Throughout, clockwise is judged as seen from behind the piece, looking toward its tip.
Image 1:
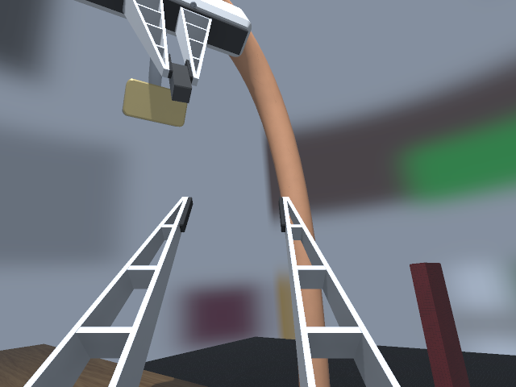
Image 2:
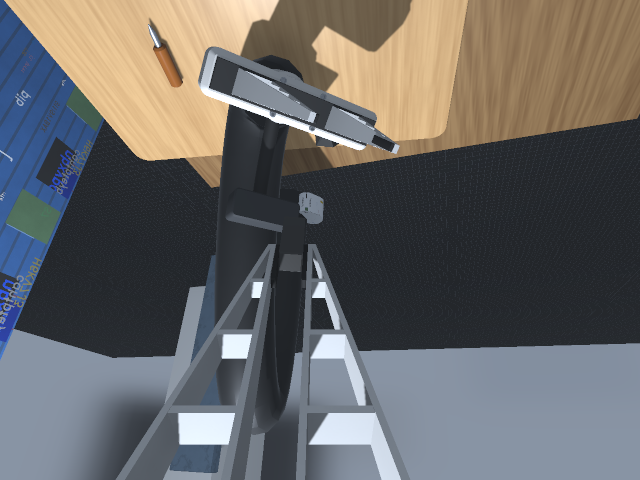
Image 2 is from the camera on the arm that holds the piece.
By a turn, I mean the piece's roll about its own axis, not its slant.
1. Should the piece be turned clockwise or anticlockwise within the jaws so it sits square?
Anticlockwise
